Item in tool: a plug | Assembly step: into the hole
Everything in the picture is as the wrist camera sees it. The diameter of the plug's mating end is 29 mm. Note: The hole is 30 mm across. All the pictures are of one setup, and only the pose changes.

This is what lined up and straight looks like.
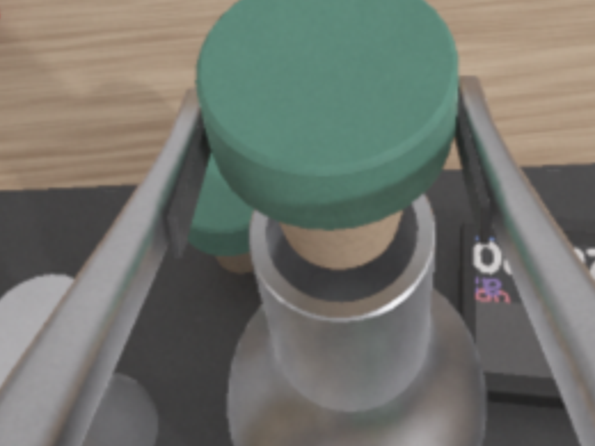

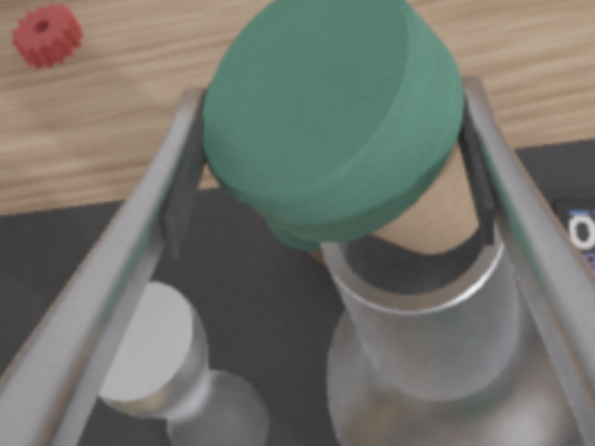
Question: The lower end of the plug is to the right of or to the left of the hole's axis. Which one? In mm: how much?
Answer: 6 mm right
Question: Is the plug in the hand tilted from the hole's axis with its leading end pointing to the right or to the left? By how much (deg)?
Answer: 21° right
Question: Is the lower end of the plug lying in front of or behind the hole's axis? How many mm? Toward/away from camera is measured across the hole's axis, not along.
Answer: 1 mm behind
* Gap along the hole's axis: 5 mm

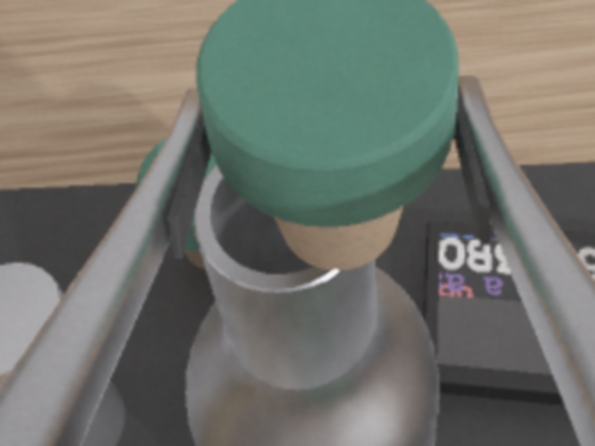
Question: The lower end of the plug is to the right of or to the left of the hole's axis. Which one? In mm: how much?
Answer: 11 mm right
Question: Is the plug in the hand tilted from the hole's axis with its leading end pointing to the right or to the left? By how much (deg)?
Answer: 0°
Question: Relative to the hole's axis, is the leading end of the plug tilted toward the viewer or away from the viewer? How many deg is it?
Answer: 0°
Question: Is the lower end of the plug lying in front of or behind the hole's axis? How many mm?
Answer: 9 mm in front
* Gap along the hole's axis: 7 mm

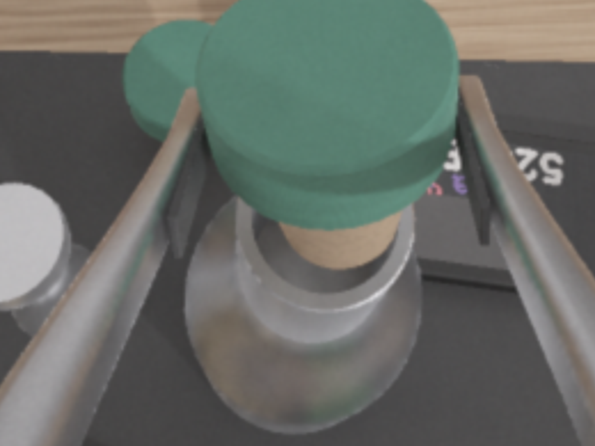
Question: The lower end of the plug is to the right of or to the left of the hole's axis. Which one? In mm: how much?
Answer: 2 mm right
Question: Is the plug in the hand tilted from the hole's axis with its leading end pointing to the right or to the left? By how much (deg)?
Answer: 7° right
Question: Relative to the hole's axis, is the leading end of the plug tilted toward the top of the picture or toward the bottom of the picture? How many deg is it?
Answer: 15° down
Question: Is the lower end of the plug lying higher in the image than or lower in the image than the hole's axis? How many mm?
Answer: 2 mm lower
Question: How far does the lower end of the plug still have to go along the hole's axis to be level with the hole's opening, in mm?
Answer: Can't tell exactly when looking along the axis: about 6 to 25 mm. A look from the side would settle it.
